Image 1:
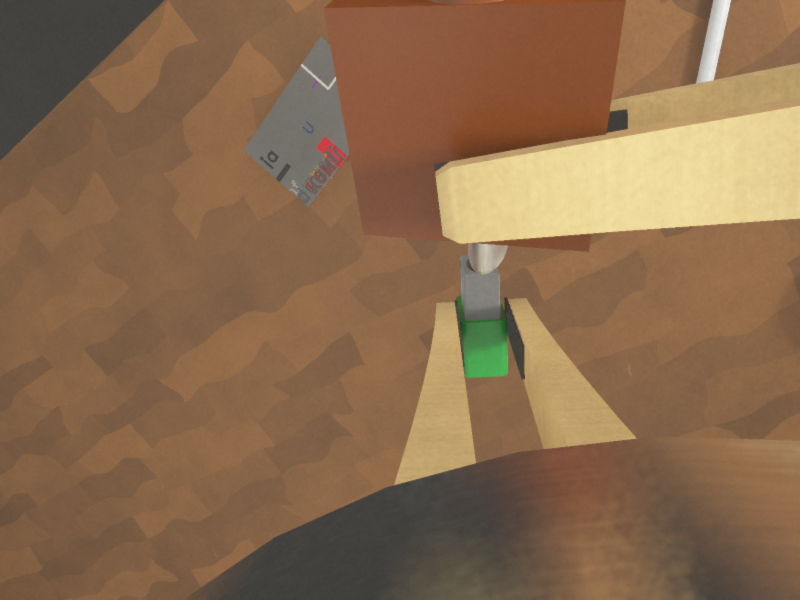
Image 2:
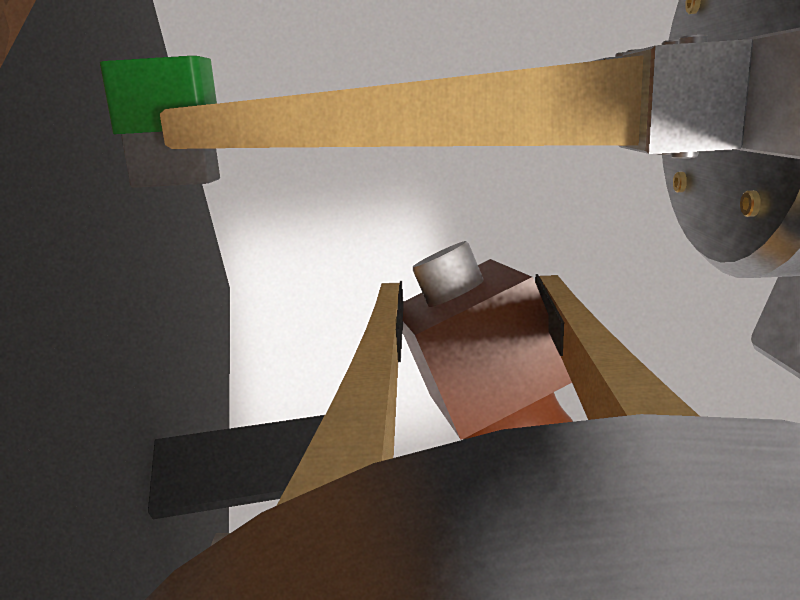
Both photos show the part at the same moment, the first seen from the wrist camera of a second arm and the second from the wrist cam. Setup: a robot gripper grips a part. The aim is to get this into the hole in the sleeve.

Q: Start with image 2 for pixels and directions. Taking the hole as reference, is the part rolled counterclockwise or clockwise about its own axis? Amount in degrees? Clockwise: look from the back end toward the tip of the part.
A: 14° clockwise
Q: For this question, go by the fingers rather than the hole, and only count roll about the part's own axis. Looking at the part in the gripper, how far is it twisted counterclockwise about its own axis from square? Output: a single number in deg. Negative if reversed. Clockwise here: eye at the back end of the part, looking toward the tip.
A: -14
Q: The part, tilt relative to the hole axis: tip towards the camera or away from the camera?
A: away
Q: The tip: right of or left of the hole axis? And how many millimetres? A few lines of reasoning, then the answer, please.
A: Tip at [439, 253], hole at [176, 183]
Gap along the axis ≈ 19.4 mm
Pushed straight in, it lands at [436, 168]
Its miss has a component of 259.8 px right
Scale that way ≈ 4.55 px/mm
Offset = 259.8 / 4.55 = 57.1 mm
Answer: 57.1 mm right
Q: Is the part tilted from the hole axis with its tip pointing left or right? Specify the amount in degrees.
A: 20° left
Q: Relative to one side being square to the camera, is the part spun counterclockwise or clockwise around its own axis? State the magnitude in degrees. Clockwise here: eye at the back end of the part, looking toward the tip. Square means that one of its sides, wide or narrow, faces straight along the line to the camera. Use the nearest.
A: 11° clockwise
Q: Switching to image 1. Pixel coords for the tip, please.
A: [489, 246]
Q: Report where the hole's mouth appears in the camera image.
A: [478, 263]
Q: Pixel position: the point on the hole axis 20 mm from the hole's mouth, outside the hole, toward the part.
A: [475, 181]
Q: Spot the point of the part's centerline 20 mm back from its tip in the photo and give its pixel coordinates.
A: [489, 116]
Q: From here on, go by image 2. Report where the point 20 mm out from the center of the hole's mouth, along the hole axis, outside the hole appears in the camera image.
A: [190, 270]
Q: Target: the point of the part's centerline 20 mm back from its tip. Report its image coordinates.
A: [471, 328]
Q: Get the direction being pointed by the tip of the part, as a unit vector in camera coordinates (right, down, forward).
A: [-0.40, -0.88, -0.27]
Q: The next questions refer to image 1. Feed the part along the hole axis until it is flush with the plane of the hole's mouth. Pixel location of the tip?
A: [492, 365]
